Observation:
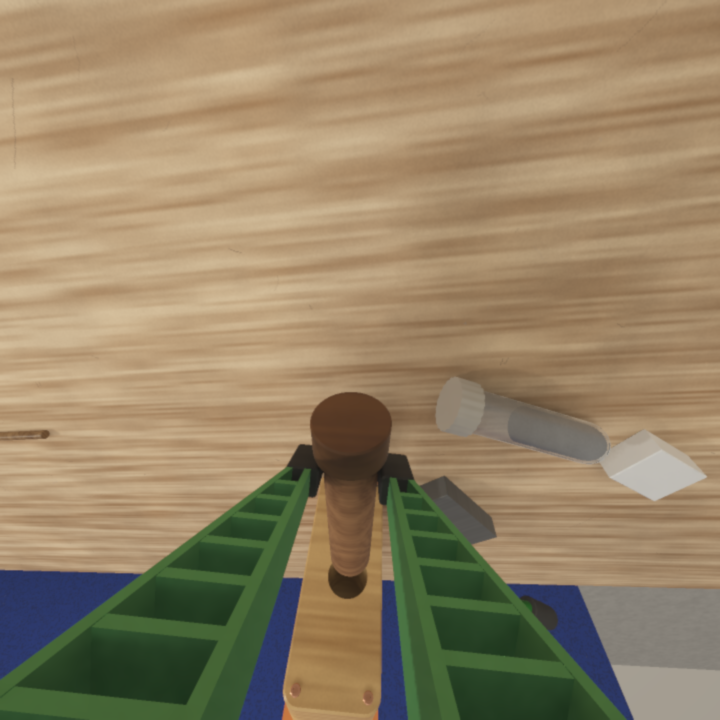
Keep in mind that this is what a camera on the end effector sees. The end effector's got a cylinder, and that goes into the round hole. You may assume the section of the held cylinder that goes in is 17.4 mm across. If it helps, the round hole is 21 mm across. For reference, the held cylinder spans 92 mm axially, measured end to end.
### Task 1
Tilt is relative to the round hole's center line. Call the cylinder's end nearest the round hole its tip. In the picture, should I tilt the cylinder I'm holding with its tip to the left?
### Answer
Yes
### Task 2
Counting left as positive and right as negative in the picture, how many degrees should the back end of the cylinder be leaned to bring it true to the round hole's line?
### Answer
-2°
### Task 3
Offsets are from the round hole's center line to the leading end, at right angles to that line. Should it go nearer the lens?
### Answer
No
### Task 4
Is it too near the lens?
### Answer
Yes
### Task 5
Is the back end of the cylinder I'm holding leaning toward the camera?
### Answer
Yes.
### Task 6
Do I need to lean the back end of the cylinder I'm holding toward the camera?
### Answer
No.
